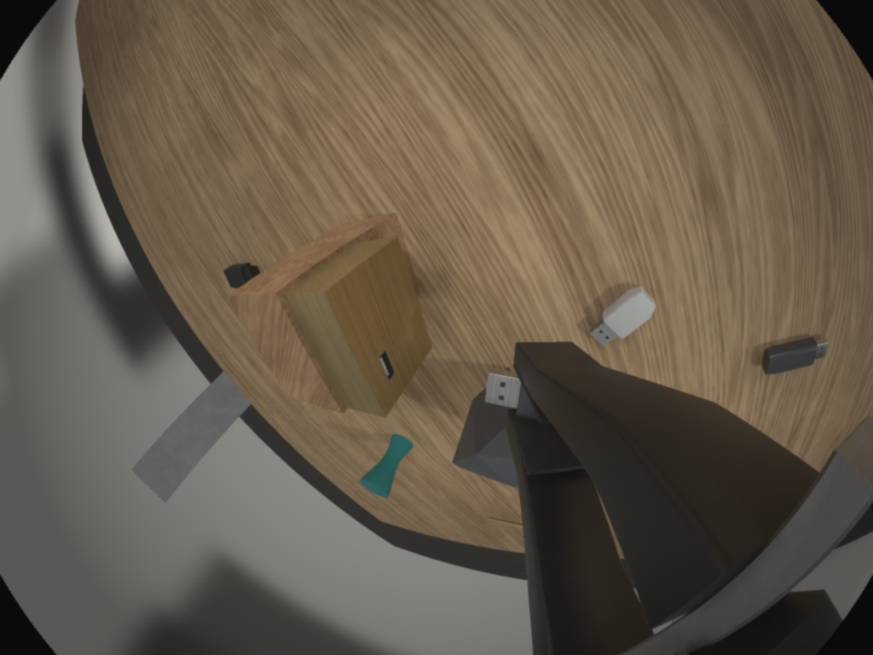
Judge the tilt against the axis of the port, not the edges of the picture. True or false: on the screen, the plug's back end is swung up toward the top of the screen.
False
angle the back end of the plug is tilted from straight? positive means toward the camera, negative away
-5.8°
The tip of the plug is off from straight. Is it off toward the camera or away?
toward
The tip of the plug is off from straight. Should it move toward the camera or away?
away
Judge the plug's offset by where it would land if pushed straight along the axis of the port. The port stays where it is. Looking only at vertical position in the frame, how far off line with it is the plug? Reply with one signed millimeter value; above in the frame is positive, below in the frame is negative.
-3 mm
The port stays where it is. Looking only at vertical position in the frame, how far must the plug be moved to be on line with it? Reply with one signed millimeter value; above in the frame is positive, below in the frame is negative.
+3 mm
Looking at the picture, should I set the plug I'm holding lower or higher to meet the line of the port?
higher
